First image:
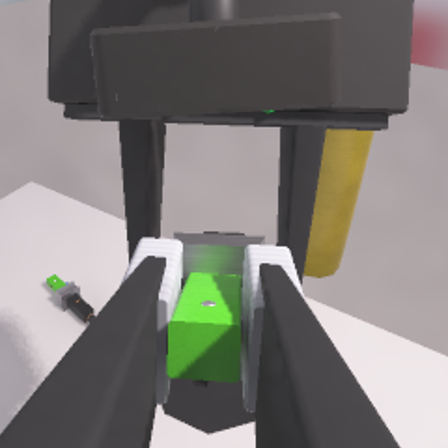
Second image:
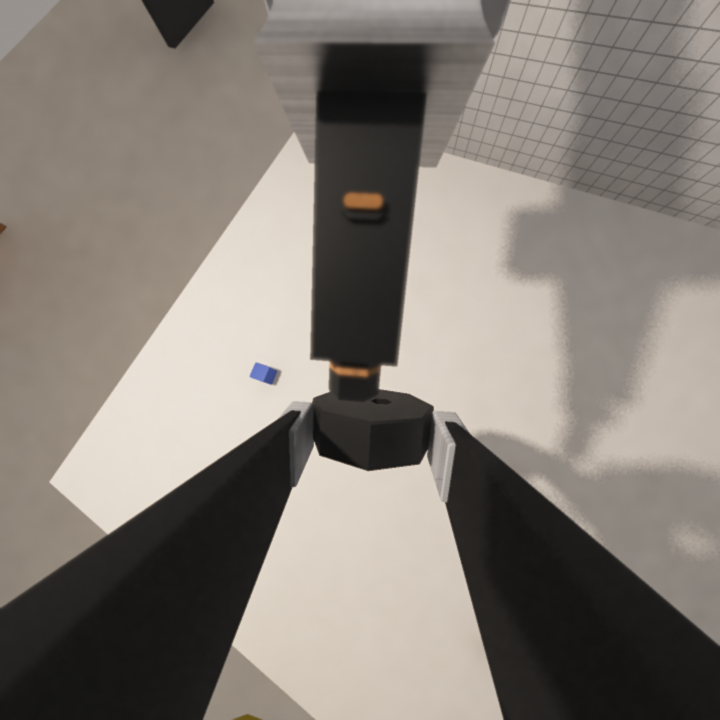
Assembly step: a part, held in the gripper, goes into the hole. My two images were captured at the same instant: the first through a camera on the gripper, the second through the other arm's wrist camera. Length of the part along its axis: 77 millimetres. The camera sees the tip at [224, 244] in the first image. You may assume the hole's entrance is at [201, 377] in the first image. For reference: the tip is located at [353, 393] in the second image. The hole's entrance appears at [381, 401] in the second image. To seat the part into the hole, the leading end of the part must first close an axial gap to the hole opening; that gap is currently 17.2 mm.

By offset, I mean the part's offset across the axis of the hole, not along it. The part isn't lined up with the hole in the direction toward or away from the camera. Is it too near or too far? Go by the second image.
Too near
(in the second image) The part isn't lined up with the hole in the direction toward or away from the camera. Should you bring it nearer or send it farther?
Farther
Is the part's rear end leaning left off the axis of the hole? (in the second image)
no
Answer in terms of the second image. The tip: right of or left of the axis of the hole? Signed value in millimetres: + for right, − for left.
-6.7
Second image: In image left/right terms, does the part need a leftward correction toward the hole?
No
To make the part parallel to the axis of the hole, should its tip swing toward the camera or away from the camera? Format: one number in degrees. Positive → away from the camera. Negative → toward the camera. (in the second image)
-6
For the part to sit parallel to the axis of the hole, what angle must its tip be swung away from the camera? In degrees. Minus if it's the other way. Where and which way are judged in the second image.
-6
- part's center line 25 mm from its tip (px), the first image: [220, 265]
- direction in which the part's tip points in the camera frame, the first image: [0.11, -0.04, 0.99]
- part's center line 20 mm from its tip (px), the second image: [361, 266]
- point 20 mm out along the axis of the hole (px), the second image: [384, 351]
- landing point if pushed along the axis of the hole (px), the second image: [348, 488]
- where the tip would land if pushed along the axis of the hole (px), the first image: [225, 228]
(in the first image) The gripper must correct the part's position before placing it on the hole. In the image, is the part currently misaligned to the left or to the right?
To the right
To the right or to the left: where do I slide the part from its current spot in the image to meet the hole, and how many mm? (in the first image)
To the left, 3.8 mm
